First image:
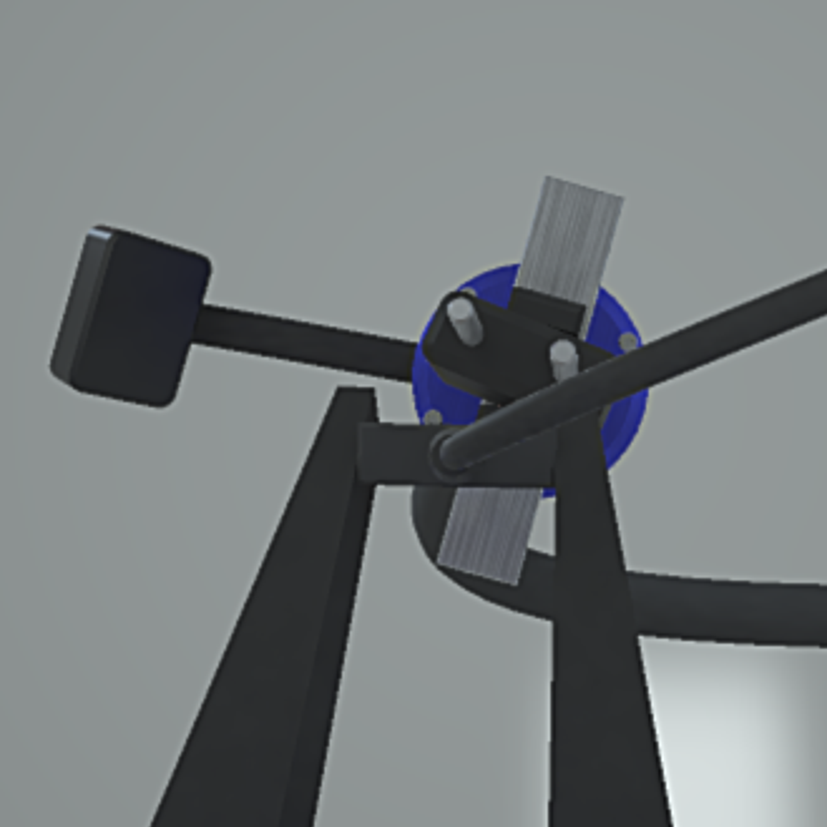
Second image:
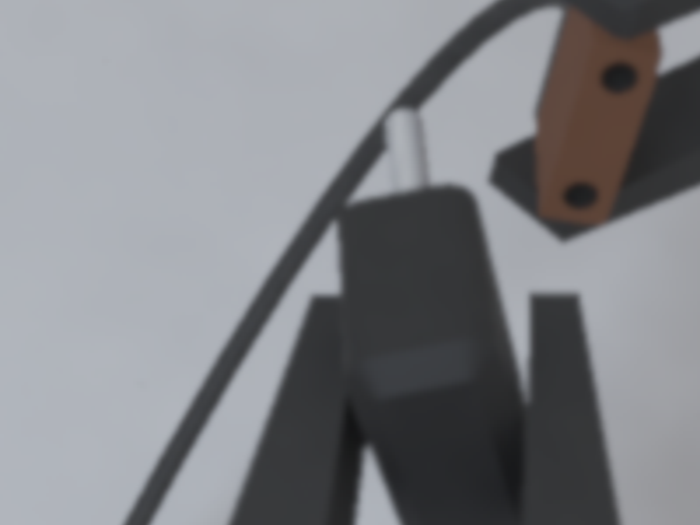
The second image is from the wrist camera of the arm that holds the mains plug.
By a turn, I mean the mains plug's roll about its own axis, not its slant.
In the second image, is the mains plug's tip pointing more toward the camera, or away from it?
Away
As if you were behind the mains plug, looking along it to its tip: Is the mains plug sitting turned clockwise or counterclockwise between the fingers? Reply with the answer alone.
Counterclockwise
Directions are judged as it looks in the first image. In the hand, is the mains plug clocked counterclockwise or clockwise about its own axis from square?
Clockwise
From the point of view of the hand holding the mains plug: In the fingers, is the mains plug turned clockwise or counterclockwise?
Counterclockwise
